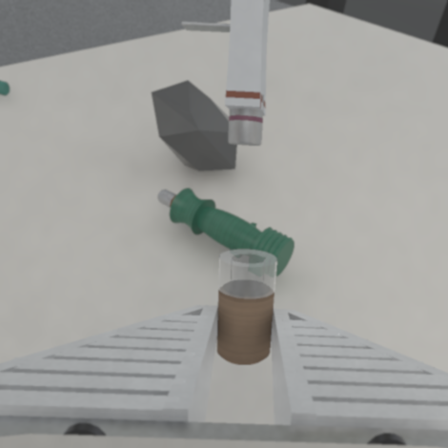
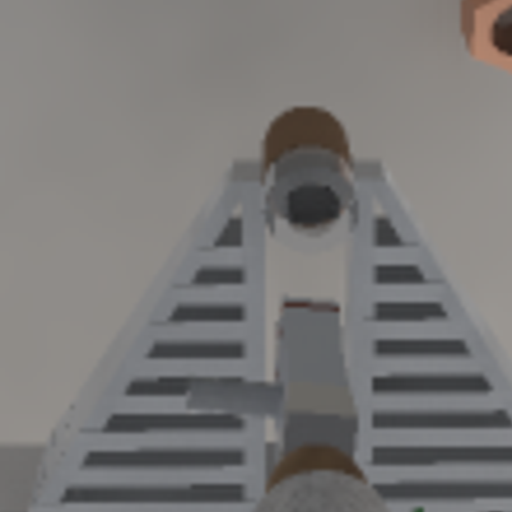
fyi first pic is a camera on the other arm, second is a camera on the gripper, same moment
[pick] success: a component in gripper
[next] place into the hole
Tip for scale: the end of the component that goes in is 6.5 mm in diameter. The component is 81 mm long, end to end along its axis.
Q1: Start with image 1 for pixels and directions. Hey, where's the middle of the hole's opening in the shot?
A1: (248, 257)
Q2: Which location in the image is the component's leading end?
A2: (244, 144)
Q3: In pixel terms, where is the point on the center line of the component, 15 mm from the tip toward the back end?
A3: (248, 60)
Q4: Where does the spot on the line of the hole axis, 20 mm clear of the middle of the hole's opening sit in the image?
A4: (253, 164)
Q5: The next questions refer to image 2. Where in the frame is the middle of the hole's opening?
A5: (311, 210)
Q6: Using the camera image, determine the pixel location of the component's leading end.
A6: (304, 329)
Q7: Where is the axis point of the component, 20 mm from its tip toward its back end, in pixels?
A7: (309, 402)
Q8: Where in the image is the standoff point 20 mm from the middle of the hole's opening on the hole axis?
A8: (318, 281)
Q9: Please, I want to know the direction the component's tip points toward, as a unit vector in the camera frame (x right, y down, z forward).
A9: [-0.01, -0.15, 0.99]
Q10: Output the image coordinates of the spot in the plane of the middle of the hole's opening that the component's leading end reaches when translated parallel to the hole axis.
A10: (298, 237)
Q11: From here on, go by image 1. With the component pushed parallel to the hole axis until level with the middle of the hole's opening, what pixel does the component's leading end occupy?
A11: (239, 262)
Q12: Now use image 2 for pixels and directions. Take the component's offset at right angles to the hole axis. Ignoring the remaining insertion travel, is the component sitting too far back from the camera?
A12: Yes.
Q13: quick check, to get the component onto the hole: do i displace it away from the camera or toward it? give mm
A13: toward the camera, 3.7 mm
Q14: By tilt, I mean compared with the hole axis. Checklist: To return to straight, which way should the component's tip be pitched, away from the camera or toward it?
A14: The tip should be pitched 9° toward the camera.
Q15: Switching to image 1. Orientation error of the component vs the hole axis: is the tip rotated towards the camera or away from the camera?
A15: Towards
